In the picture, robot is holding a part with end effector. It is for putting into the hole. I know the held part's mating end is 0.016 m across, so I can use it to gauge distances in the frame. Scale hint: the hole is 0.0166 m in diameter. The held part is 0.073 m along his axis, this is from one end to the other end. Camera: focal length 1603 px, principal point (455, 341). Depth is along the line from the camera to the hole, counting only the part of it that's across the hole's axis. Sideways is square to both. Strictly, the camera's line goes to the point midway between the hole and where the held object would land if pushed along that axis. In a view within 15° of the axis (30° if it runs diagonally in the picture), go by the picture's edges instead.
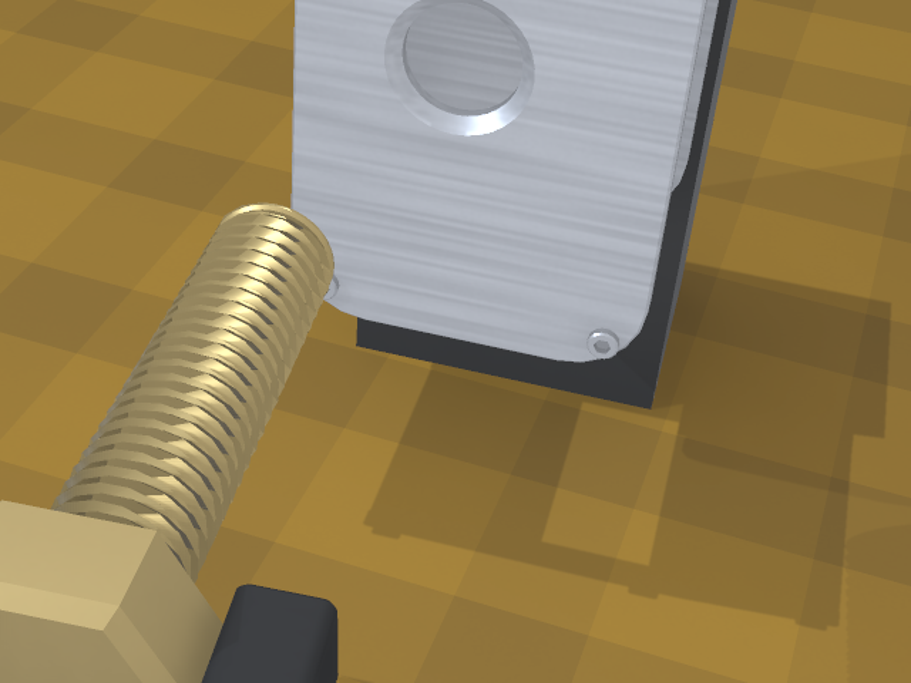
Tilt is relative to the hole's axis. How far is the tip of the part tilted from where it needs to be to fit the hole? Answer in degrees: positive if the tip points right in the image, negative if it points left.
-3°
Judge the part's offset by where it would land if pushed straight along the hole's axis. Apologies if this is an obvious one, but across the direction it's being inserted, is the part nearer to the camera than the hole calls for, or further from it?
further
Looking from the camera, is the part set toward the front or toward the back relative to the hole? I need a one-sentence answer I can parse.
It is set toward the back.
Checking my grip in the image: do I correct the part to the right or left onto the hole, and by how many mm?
Right, 8.2 mm
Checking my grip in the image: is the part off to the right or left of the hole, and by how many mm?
Left, 8.2 mm
